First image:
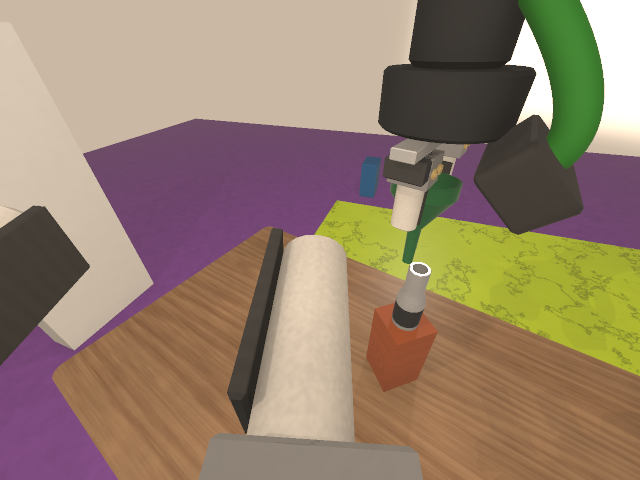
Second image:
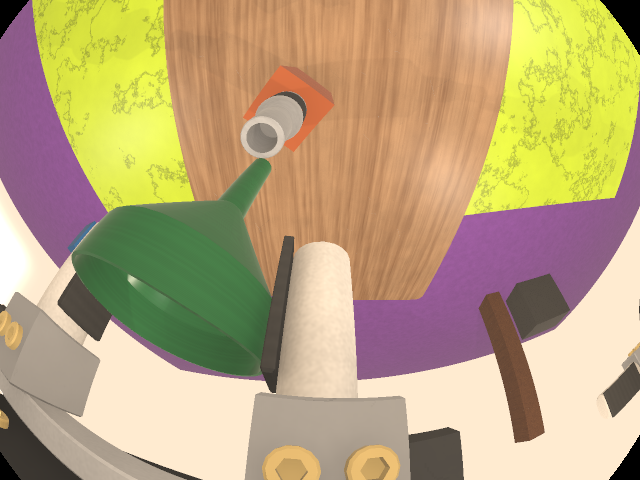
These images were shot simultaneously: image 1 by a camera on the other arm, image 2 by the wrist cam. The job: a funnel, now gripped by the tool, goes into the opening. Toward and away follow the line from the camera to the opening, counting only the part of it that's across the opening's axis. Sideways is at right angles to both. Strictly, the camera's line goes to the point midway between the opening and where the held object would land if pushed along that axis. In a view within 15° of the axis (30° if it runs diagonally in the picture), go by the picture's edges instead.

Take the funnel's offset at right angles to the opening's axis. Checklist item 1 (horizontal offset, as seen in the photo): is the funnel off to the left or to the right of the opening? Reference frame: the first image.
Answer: Left

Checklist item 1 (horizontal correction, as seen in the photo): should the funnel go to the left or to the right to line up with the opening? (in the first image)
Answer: Right

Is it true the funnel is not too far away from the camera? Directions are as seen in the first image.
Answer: No

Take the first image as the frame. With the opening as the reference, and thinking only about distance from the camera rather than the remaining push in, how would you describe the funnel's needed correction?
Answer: Closer to the camera

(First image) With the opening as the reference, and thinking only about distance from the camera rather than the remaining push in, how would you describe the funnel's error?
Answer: Further from the camera than the target

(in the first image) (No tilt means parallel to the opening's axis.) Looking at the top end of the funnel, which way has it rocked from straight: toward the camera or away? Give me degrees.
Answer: Away from the camera, 7°
